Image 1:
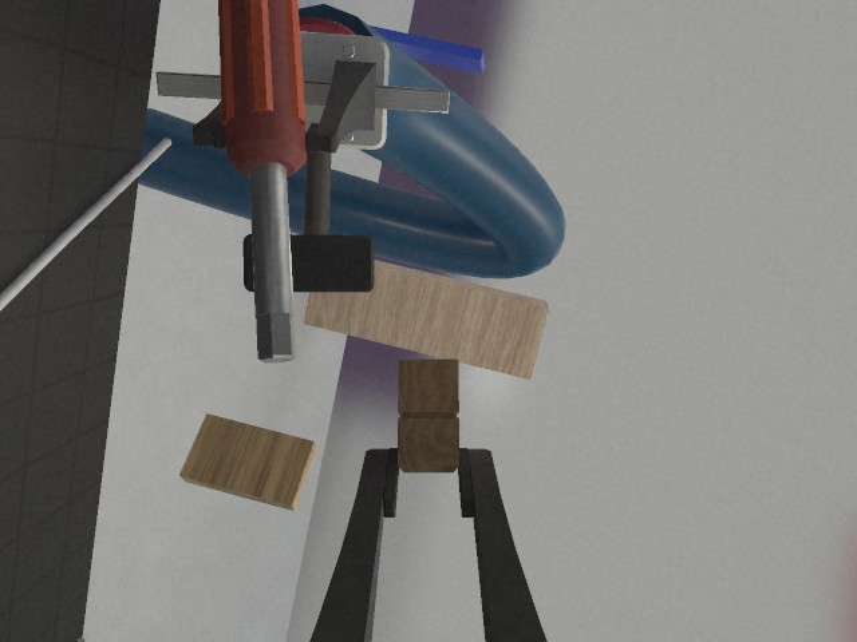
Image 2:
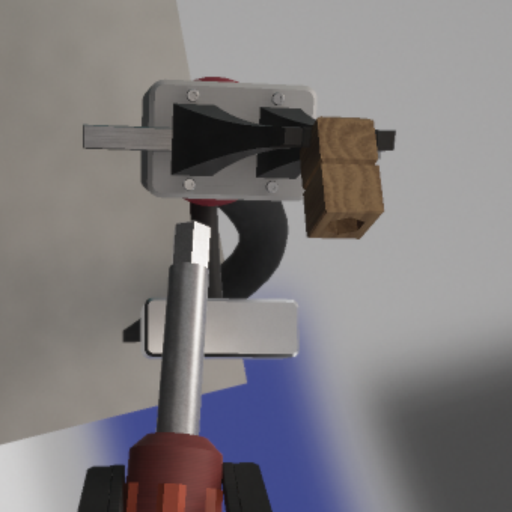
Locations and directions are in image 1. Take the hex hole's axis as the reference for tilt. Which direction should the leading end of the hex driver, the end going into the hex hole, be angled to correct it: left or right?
left
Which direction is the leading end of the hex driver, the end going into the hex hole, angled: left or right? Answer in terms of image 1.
right
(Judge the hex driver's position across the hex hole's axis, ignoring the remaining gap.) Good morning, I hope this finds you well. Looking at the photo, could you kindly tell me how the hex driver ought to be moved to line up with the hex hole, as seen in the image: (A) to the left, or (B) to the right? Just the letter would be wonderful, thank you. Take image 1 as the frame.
B
